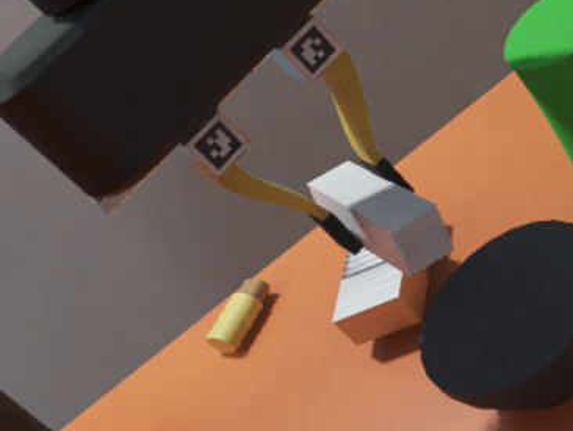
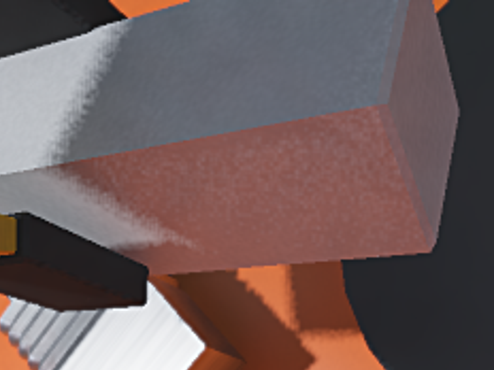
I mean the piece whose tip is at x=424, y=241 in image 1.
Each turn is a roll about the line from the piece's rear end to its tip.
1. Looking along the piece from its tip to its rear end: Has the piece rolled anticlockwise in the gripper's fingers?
No
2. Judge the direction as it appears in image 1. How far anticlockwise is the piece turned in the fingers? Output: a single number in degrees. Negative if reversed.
-18
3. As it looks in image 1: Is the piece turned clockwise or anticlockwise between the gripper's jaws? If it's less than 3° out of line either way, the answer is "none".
Clockwise
